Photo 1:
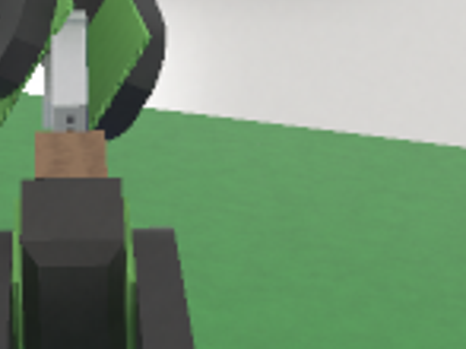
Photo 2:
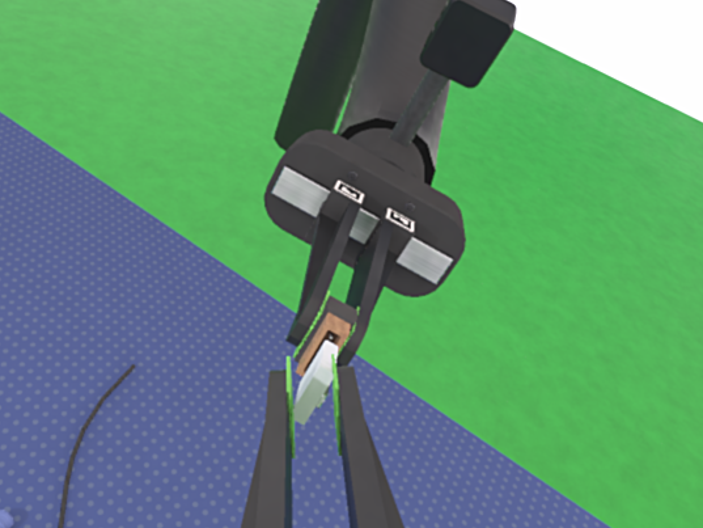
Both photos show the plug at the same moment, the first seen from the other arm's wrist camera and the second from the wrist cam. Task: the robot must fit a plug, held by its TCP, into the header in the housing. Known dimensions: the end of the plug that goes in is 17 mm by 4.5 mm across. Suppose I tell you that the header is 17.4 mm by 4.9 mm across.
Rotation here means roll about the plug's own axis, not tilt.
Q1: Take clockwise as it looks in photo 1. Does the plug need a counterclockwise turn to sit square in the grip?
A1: no

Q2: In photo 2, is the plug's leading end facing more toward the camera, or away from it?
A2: away

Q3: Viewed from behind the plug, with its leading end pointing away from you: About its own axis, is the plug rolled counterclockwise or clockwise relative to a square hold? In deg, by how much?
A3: clockwise, 32 deg

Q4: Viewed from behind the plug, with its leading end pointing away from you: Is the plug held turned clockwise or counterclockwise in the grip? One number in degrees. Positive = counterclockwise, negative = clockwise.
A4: -32

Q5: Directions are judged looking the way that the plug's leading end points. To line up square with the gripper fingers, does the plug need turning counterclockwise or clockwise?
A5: counterclockwise
